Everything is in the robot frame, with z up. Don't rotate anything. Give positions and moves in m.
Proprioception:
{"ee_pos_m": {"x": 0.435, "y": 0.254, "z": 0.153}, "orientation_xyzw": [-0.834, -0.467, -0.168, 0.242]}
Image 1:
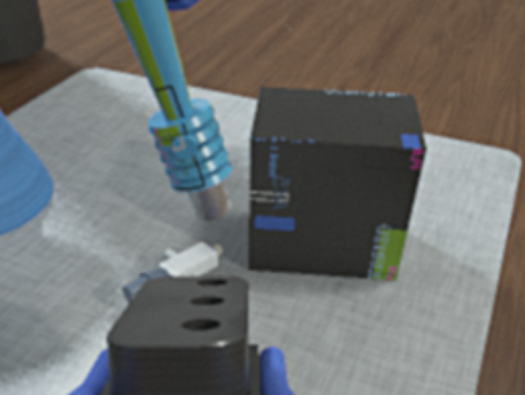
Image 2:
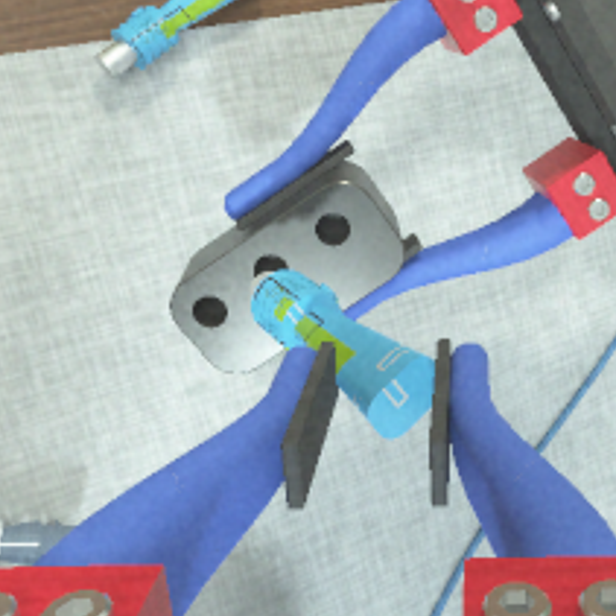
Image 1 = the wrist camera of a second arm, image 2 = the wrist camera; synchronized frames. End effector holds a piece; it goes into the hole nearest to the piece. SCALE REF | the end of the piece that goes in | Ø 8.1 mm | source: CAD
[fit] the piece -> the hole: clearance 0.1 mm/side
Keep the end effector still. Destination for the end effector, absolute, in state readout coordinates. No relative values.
{"x": 0.435, "y": 0.254, "z": 0.153}
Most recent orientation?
[-0.834, -0.467, -0.168, 0.242]
